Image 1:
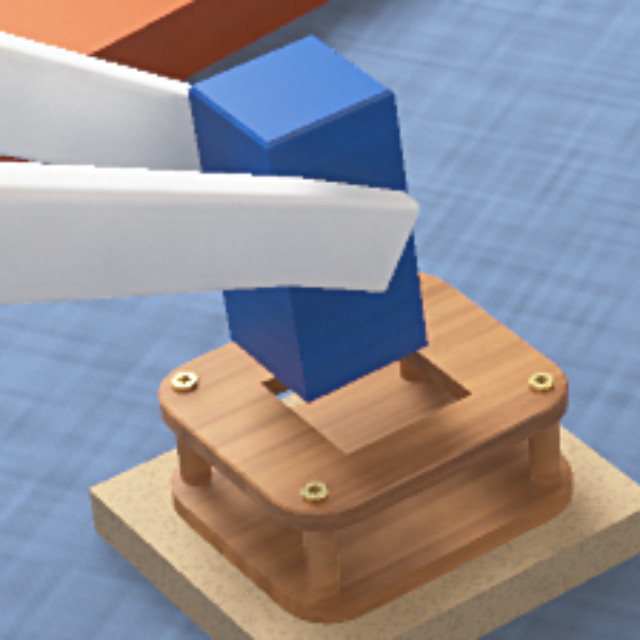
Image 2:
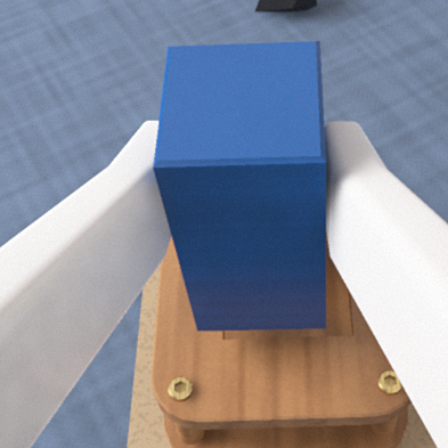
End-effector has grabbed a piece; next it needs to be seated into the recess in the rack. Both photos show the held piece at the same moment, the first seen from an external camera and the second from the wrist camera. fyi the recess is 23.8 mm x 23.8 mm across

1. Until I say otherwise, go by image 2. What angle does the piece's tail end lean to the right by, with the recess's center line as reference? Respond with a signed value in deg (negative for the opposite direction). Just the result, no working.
-2

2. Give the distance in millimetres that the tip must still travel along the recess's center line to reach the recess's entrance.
7 mm

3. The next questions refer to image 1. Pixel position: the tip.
(329, 346)

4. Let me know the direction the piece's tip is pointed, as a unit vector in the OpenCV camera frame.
[0.04, 0.81, 0.59]

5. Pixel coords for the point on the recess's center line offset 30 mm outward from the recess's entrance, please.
(352, 232)

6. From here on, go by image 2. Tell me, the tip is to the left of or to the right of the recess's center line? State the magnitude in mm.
4 mm left

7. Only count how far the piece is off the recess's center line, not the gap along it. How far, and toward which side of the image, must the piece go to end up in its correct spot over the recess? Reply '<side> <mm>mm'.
right 4mm

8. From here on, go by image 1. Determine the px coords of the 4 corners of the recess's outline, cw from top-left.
(260, 383), (385, 325), (472, 393), (346, 454)

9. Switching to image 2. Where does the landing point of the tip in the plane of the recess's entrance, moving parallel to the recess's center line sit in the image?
(263, 296)

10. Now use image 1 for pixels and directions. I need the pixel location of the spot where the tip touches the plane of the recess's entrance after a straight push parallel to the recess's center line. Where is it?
(333, 384)

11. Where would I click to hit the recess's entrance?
(366, 388)

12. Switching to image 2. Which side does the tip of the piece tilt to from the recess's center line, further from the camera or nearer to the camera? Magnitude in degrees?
2° further

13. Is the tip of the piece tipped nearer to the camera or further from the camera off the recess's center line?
further

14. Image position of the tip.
(262, 275)

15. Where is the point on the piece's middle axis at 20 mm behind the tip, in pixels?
(255, 213)

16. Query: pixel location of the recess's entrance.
(286, 280)

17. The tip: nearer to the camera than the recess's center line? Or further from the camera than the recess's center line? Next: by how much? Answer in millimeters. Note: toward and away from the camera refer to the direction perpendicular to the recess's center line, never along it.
3 mm nearer

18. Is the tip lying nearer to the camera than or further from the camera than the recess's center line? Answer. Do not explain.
nearer

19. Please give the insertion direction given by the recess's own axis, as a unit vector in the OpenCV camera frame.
[0.02, 0.67, 0.74]

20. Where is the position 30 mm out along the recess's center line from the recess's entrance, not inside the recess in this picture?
(284, 183)

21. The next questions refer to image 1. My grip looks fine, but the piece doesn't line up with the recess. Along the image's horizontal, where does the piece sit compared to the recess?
To the left of it.

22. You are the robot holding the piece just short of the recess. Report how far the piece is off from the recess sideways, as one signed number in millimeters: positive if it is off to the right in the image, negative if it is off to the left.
-5 mm
